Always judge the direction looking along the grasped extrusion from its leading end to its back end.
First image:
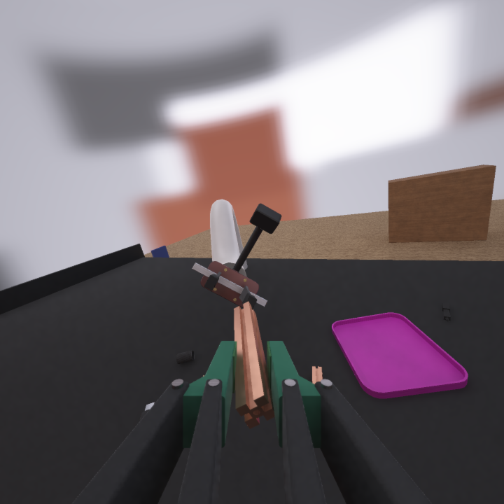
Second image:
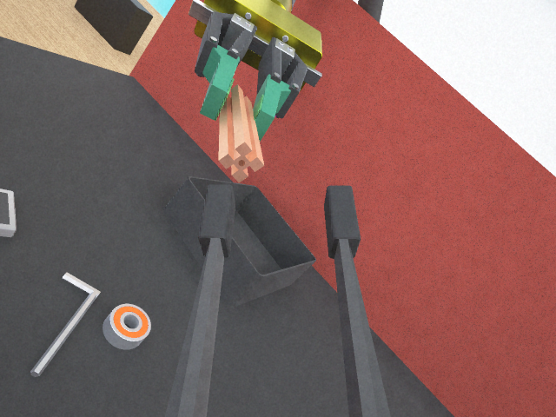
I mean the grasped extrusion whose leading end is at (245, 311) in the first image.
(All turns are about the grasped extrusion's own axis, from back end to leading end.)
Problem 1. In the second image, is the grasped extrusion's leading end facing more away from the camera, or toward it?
Toward
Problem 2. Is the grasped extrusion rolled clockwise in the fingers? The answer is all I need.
Yes
